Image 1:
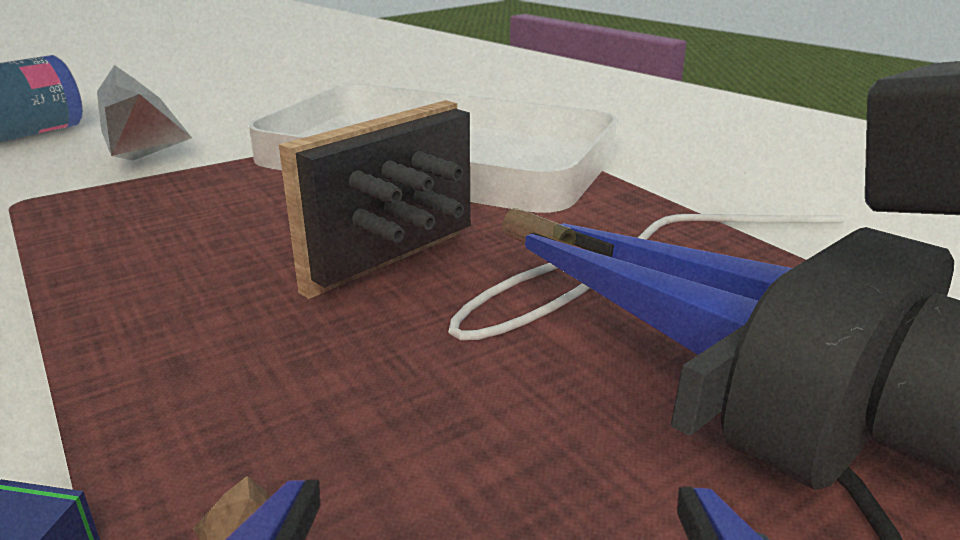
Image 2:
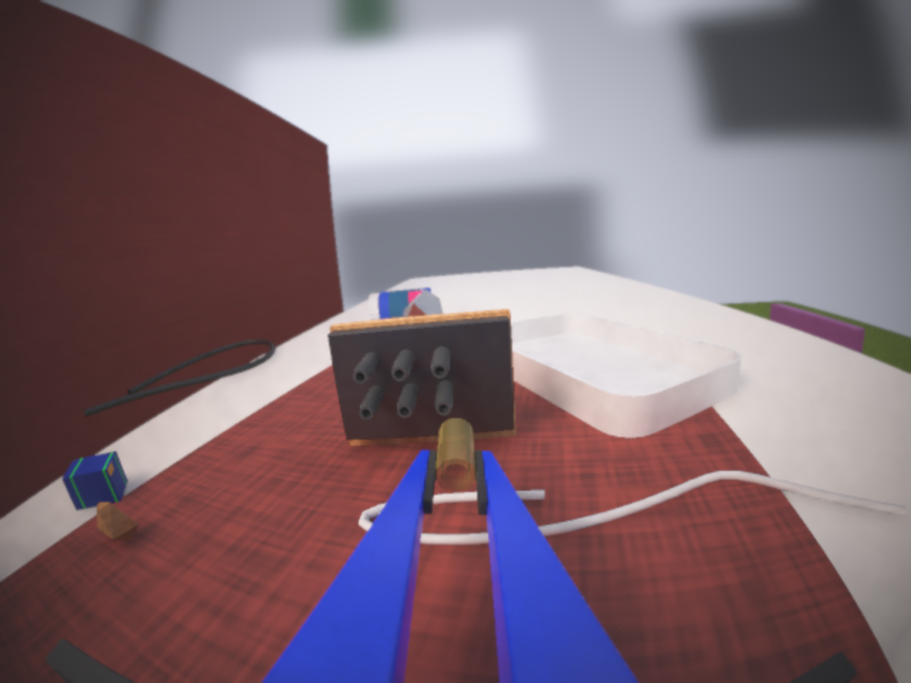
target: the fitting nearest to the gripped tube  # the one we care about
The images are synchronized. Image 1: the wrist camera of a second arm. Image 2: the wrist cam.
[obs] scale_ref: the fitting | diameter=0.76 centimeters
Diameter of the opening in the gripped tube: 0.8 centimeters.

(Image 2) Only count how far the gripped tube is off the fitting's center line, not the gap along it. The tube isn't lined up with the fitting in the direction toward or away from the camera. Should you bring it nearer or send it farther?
Farther
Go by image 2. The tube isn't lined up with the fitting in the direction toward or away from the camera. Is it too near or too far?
Too near
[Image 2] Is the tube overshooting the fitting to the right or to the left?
right
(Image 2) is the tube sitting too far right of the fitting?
yes
